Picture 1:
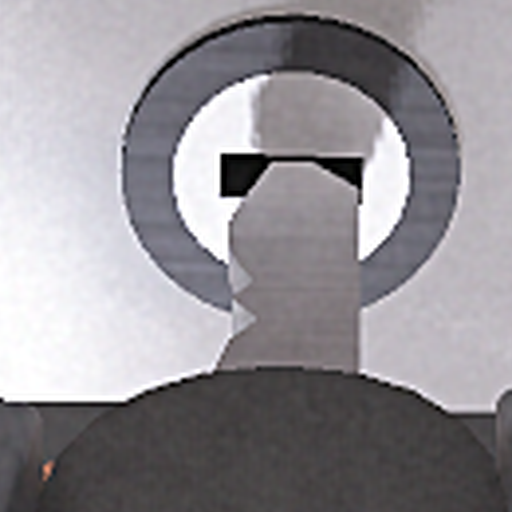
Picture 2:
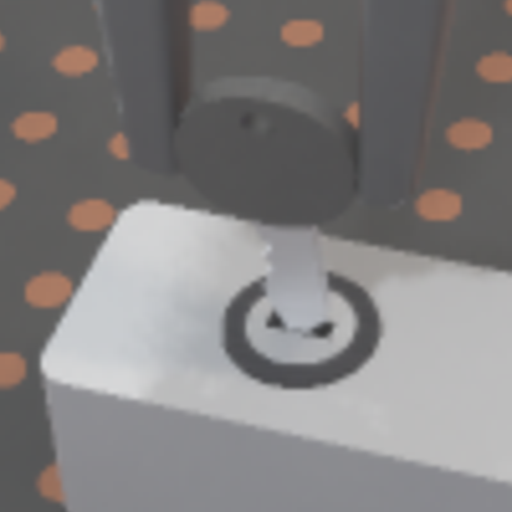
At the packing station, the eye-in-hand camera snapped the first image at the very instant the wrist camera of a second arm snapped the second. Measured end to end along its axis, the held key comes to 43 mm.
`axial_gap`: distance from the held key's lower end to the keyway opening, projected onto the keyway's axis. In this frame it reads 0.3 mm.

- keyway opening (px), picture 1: [292, 178]
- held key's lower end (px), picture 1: [292, 180]
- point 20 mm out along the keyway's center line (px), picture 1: [298, 353]
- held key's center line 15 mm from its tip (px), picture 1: [284, 328]
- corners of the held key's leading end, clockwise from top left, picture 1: [271, 162], [312, 162], [313, 199], [272, 199]
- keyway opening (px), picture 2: [300, 324]
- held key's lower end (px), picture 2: [300, 322]
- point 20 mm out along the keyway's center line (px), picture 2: [292, 212]
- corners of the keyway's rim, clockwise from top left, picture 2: [273, 309], [336, 322], [328, 339], [265, 326]
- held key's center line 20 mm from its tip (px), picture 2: [281, 219]
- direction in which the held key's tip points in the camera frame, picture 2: [0.13, 0.68, 0.72]
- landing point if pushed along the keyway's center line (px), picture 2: [301, 324]
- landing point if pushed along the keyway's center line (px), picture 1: [292, 178]
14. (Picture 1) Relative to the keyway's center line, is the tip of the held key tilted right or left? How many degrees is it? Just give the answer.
right, 3°
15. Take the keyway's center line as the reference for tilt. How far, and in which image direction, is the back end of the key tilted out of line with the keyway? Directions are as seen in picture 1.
3° to the left
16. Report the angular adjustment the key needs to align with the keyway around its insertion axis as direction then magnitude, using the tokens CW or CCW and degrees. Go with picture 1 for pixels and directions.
CW 4
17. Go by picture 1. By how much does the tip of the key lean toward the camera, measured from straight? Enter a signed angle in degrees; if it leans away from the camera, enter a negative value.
5°
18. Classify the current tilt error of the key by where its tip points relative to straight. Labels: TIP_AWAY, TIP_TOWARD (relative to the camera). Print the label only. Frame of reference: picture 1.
TIP_TOWARD
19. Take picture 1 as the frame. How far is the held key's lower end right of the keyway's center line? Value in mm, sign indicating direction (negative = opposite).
0.0
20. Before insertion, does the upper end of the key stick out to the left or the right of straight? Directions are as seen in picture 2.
left
